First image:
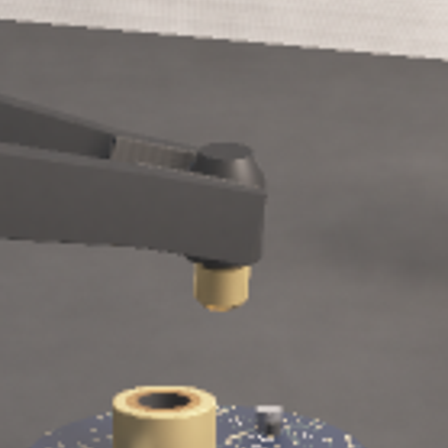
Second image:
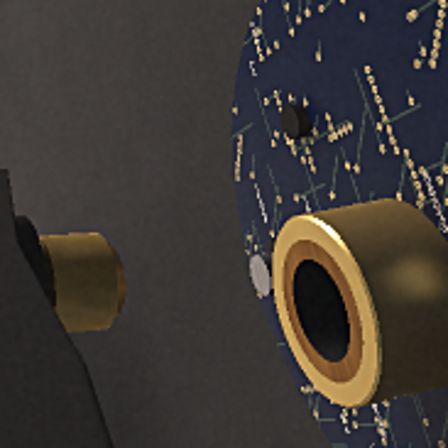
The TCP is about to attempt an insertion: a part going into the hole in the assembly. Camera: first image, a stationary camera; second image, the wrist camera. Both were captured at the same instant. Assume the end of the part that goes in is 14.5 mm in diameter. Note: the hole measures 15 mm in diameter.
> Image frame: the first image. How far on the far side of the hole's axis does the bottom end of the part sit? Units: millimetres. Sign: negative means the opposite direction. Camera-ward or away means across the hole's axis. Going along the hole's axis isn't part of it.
0.7

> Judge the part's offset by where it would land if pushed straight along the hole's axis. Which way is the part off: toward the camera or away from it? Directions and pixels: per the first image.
Away from the camera, 0.7 mm.

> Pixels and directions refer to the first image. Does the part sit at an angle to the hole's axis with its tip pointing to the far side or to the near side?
Far side

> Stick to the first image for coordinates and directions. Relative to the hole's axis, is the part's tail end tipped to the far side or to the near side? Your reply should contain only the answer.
Near side

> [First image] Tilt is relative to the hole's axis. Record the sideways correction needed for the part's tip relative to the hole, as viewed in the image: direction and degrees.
Right, 2°

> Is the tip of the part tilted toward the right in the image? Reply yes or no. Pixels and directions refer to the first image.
no
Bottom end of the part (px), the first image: [220, 303]
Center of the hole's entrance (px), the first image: [163, 400]
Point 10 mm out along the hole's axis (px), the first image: [163, 364]
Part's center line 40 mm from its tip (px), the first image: [226, 156]
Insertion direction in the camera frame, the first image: [0.00, 0.91, 0.41]
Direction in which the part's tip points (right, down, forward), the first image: [-0.03, 0.85, 0.52]
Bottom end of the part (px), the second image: [112, 279]
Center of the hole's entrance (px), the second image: [320, 310]
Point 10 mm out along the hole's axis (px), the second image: [258, 323]
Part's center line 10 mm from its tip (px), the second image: [51, 284]
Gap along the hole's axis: 26.4 mm
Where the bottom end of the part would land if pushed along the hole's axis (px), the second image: [267, 248]
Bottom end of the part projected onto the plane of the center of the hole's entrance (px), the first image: [220, 399]
